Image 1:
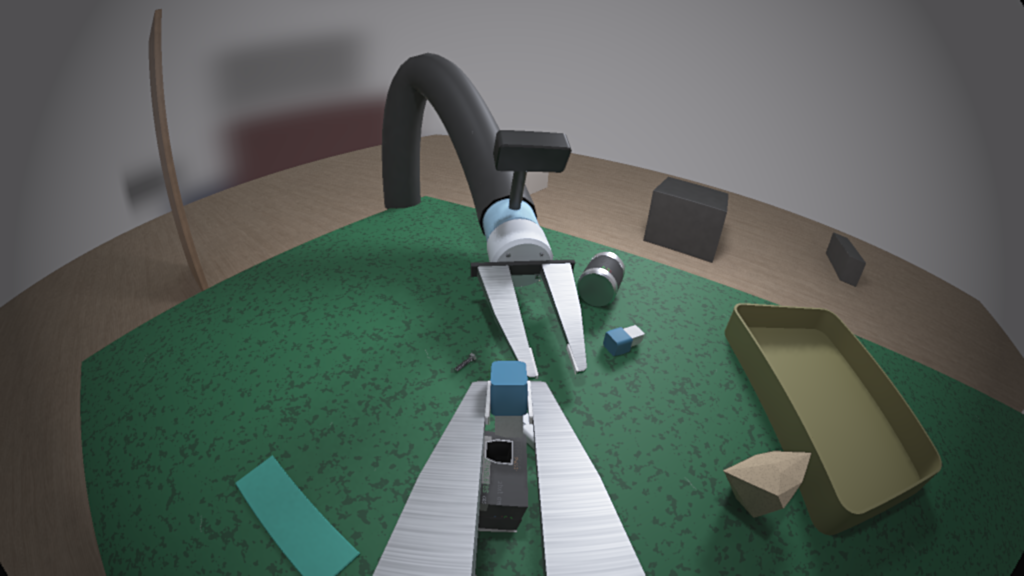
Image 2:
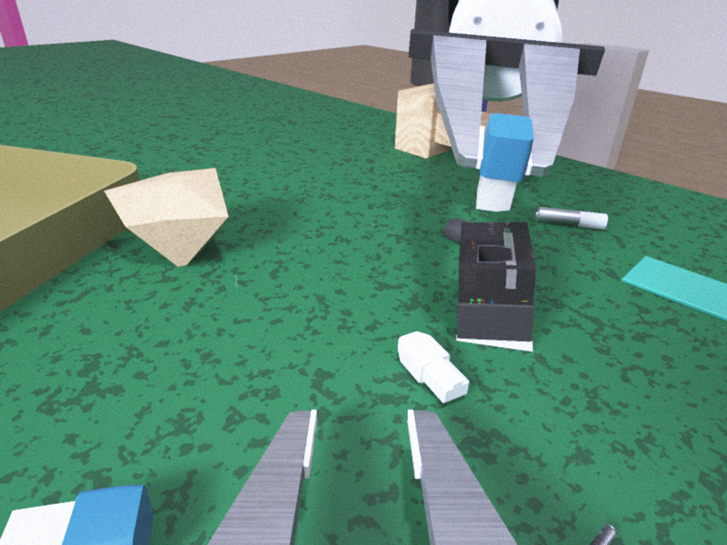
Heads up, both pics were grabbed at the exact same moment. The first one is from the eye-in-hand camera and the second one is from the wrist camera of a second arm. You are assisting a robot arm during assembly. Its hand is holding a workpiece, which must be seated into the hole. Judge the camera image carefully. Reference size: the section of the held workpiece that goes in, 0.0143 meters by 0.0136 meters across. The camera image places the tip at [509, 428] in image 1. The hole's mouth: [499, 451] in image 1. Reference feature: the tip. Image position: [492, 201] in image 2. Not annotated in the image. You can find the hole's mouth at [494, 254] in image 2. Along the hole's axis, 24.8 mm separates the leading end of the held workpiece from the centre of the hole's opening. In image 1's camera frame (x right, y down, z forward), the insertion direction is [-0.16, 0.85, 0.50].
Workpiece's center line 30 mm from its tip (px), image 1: [509, 381]
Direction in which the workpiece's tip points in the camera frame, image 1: [0.00, 0.94, 0.33]
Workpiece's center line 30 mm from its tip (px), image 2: [508, 137]
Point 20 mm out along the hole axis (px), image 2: [496, 212]
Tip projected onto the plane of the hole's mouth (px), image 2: [491, 252]
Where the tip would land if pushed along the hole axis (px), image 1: [501, 453]
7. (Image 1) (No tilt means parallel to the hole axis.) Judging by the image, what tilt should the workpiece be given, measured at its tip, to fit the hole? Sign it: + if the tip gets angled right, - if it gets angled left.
-11°
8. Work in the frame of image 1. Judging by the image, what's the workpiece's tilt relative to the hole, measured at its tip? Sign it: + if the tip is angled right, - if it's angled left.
11°
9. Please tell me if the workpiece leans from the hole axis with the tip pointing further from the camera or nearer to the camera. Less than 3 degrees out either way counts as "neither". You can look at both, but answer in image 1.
Nearer
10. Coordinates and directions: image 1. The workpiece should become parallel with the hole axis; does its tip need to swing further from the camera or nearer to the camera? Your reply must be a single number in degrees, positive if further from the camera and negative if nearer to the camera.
+9
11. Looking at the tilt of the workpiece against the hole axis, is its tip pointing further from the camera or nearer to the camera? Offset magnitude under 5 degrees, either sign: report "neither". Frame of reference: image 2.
Further
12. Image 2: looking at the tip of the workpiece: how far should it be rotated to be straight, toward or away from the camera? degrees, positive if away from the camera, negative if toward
-11°
